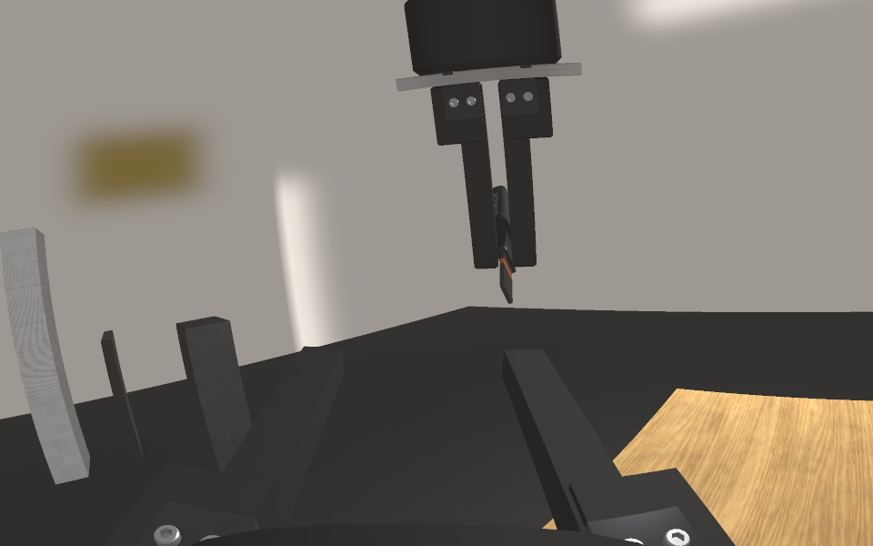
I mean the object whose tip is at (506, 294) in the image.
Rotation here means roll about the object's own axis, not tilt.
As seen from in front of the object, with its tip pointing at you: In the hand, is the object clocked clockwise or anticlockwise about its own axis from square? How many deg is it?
15° anticlockwise
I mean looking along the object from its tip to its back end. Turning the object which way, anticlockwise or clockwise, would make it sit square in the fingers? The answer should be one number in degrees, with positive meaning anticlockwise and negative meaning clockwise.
-15
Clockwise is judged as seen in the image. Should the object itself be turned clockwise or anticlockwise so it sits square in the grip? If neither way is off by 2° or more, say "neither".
Clockwise
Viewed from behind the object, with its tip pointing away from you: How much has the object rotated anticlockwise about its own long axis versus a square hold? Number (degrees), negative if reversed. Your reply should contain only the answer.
-15
